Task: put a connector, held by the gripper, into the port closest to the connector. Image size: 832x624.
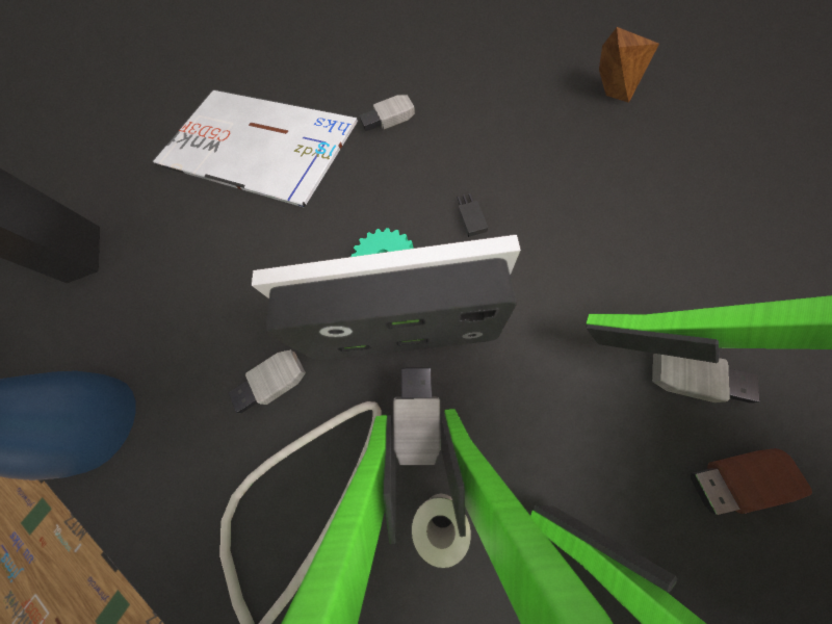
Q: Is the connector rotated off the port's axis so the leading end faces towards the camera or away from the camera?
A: Towards
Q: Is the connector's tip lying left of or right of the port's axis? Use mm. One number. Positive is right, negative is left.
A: 0.5
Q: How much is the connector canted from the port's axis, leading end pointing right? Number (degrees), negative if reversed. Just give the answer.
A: 5
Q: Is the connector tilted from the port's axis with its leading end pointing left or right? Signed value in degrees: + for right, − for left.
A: 5
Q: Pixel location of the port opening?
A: [412, 341]
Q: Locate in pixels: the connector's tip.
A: [416, 368]
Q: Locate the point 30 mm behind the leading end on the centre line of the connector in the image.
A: [416, 443]
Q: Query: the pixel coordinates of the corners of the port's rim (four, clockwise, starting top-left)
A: [396, 341], [427, 338], [427, 341], [398, 345]
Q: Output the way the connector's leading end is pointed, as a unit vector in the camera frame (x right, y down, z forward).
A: [-0.01, -0.99, 0.13]
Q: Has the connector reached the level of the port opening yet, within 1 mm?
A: No
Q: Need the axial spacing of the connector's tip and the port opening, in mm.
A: 11.0 mm
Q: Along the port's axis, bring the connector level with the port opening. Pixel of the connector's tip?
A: [413, 342]
